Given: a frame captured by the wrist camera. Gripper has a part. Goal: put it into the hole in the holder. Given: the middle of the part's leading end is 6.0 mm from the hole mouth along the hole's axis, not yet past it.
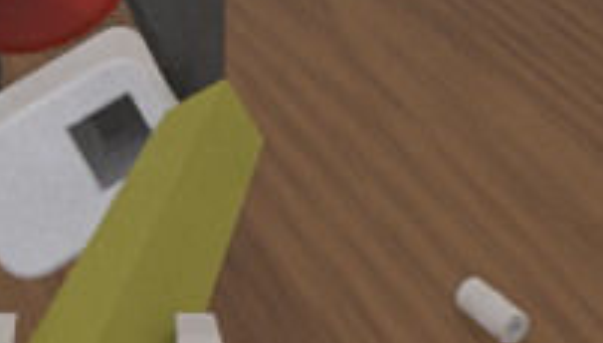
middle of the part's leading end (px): (214, 125)
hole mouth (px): (116, 142)
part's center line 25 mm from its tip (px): (182, 193)
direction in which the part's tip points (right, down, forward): [0.22, -0.15, 0.96]
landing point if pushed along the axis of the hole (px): (211, 118)
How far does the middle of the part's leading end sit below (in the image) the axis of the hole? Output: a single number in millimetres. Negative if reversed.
-3
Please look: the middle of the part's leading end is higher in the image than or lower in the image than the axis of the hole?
higher
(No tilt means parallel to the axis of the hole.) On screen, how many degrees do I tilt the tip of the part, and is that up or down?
9°, down
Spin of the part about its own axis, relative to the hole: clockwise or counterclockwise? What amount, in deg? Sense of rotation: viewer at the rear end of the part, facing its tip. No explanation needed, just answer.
1 degree counterclockwise
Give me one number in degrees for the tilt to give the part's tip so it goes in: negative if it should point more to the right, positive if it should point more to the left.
+13°
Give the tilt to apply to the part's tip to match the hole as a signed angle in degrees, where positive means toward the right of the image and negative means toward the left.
-13°
